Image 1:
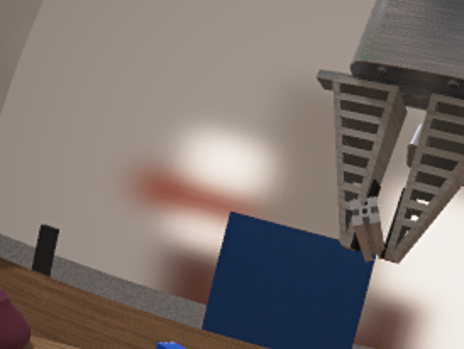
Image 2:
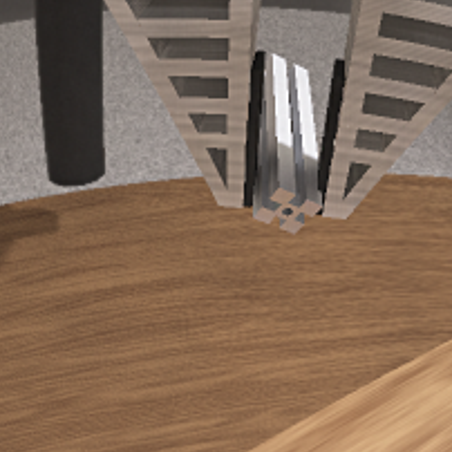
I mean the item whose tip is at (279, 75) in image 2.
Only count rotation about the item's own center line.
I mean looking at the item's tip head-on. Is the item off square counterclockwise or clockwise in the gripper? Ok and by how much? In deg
28 deg counterclockwise

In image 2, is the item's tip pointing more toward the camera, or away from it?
Away
